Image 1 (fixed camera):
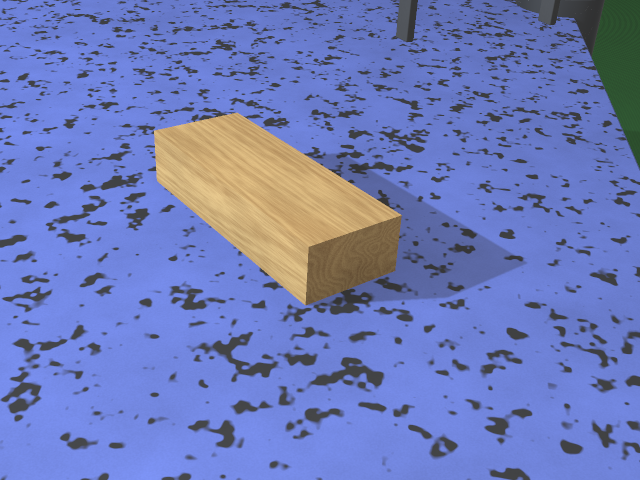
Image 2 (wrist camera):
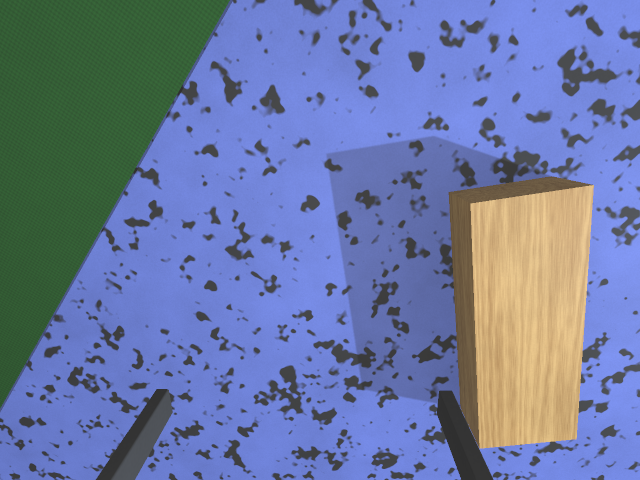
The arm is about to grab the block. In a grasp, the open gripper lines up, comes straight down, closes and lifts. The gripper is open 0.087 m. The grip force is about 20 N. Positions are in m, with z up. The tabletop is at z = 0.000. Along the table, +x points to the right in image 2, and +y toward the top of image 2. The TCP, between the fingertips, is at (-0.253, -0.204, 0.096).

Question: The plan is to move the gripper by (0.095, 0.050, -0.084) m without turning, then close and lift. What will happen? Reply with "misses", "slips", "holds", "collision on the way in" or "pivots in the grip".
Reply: holds

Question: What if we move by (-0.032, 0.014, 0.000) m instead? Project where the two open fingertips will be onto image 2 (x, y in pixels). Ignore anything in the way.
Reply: (67, 363) and (338, 364)

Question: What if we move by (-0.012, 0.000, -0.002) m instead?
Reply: (138, 396) and (399, 397)
